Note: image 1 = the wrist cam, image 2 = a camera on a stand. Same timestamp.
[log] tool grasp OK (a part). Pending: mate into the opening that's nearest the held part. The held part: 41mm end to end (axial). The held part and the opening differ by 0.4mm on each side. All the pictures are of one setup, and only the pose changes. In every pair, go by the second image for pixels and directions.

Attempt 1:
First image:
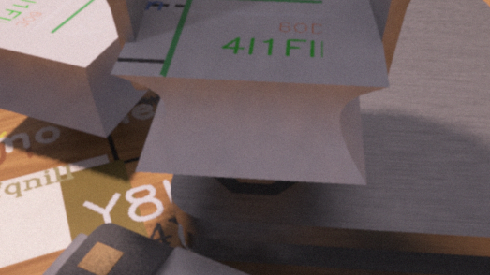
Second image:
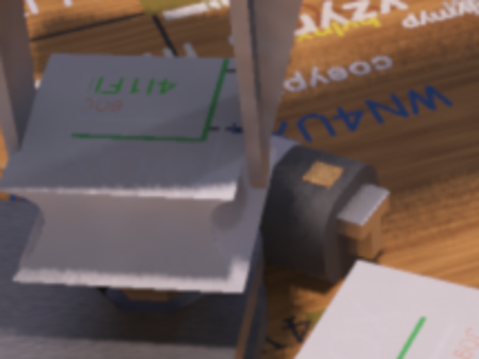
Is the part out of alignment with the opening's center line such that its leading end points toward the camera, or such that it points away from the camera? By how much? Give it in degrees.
0.0°

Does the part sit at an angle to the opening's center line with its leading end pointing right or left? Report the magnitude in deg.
0.0°

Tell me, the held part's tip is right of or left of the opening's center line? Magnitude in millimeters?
left, 0.2 mm

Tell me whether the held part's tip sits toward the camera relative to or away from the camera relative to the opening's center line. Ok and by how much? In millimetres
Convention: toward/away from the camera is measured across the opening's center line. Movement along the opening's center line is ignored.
toward, 0.1 mm
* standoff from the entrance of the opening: 0.2 mm

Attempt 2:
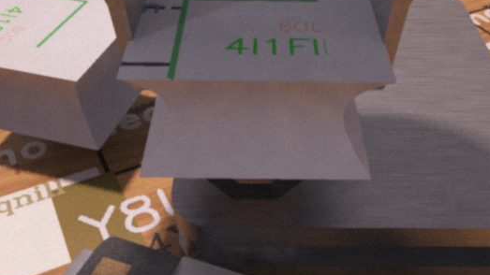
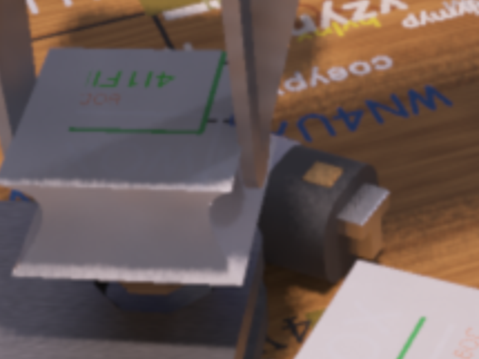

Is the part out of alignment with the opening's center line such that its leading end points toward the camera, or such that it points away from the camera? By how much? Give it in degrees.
toward, 0.1°

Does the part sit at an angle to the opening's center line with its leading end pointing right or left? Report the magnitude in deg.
right, 0.6°

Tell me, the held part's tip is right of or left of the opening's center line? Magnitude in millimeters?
0.0 mm

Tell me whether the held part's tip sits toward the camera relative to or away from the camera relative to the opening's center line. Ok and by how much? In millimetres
toward, 0.2 mm
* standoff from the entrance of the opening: 2.0 mm

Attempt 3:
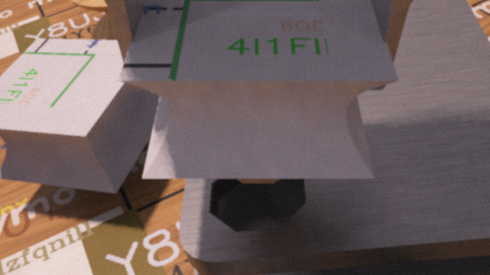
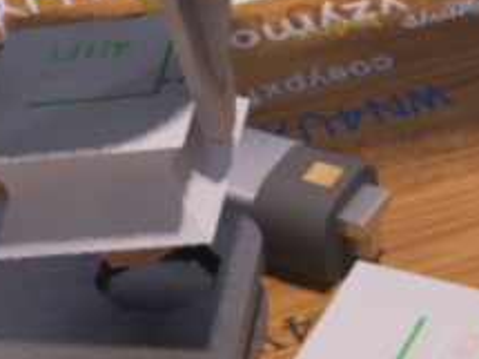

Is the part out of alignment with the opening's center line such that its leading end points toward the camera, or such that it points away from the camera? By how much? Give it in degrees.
toward, 2.2°

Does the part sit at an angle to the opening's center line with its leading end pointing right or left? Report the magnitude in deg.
right, 8.4°

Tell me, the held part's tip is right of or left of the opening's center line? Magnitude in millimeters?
left, 2.7 mm

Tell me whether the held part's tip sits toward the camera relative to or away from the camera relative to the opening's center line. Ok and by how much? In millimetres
toward, 1.5 mm
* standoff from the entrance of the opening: 11.6 mm

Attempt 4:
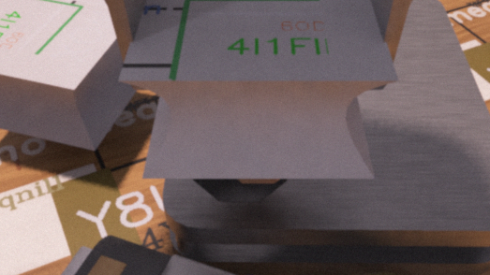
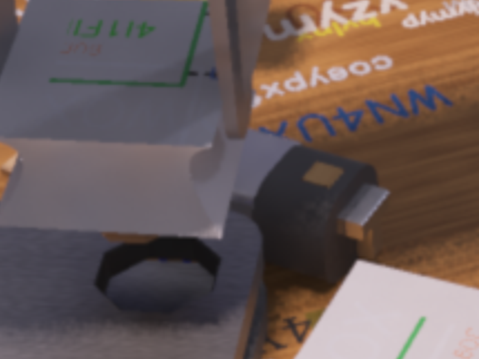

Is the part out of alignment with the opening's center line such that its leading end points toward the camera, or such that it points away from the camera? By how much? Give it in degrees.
away, 3.1°

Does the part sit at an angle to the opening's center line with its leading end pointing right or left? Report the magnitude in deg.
0.0°

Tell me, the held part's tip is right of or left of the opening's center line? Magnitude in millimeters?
left, 3.0 mm

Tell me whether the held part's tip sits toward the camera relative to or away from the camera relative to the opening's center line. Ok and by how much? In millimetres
away, 8.0 mm
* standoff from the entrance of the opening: 11.0 mm

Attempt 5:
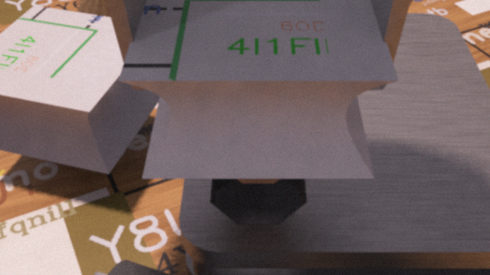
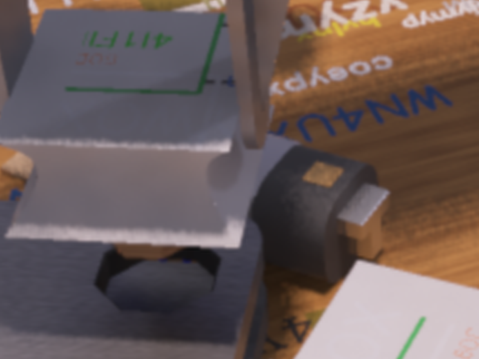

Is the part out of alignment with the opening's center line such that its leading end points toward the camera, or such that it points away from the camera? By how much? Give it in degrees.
0.0°

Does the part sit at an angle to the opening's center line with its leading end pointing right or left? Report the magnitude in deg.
0.0°

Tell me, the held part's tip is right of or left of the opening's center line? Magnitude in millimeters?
0.0 mm

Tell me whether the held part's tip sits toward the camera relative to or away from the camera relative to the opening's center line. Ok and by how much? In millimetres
0.0 mm
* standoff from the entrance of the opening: 12.1 mm
